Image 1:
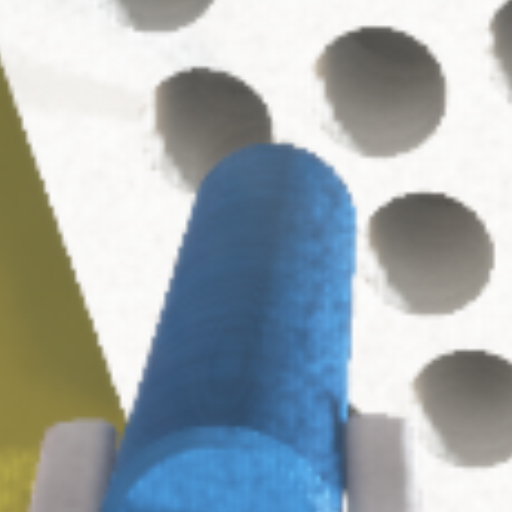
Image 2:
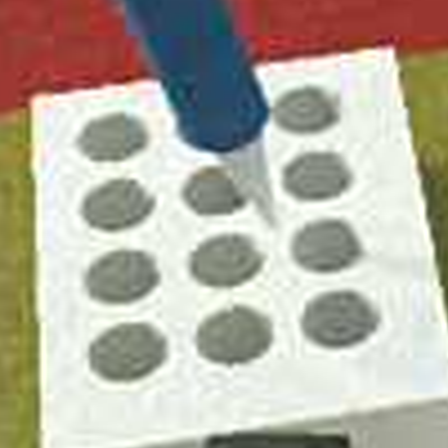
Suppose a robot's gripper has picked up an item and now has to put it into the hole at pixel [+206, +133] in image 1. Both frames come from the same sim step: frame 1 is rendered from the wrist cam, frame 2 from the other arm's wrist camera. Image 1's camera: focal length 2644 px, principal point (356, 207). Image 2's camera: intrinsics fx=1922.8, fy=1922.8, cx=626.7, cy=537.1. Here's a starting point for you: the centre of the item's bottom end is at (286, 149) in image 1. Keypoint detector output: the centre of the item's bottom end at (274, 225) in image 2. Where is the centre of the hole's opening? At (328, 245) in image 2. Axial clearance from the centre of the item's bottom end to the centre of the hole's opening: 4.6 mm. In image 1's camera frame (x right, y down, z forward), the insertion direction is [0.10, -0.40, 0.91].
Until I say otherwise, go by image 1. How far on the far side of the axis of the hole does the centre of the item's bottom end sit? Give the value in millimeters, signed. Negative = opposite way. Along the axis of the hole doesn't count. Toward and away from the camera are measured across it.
-3.4
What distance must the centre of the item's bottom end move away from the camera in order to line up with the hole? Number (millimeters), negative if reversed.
3.4
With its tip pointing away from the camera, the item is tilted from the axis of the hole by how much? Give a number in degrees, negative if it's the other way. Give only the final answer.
10.5
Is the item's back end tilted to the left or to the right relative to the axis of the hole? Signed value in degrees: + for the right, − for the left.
1.5
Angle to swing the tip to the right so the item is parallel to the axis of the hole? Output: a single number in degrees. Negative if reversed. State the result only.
1.5
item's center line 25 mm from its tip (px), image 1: (275, 215)
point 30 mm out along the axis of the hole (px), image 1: (153, 264)
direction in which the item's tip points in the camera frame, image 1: [0.01, -0.25, 0.97]
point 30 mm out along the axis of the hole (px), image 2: (302, 109)
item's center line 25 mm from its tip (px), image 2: (231, 130)
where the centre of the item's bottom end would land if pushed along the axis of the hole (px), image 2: (279, 244)
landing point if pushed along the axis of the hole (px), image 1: (292, 131)
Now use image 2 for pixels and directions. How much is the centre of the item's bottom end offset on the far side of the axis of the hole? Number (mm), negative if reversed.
2.1
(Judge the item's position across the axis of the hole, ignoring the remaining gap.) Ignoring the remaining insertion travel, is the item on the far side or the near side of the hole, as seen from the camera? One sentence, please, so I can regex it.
It is on the far side.
